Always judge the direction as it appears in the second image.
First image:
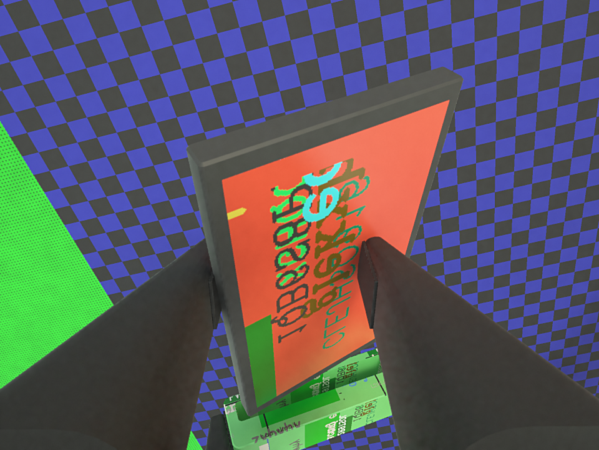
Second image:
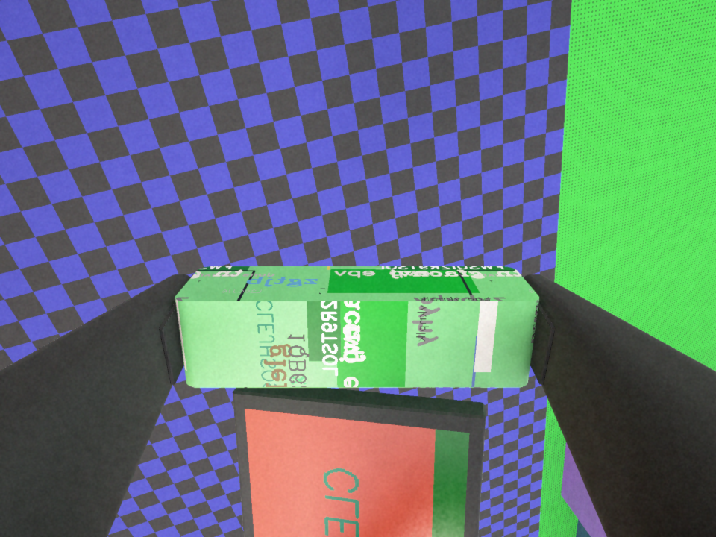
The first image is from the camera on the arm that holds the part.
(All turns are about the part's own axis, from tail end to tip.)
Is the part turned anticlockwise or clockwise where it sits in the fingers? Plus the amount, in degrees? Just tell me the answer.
Clockwise, 31 deg
